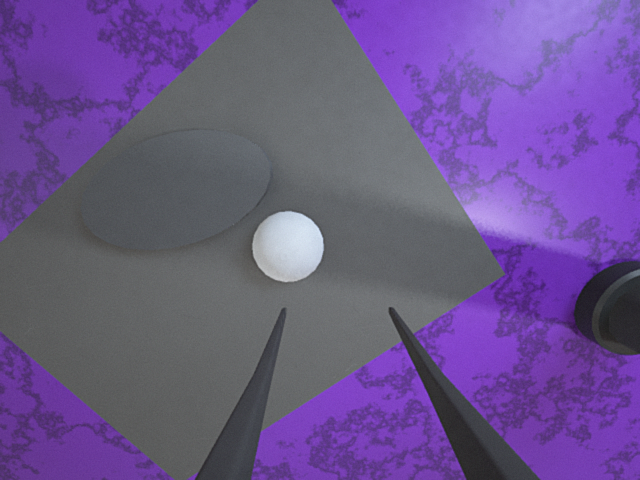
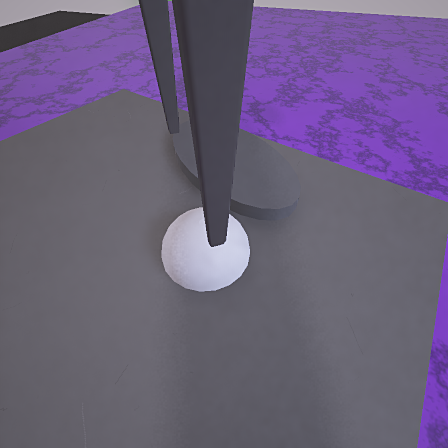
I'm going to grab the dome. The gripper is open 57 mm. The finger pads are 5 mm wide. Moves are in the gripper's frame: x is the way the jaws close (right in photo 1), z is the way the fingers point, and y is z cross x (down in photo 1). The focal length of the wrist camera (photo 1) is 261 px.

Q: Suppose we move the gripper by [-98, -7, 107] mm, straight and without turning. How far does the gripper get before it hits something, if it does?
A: About 96 mm

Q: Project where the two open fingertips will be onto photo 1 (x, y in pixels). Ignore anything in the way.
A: [196, 249] and [256, 249]

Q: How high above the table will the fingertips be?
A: -4 mm
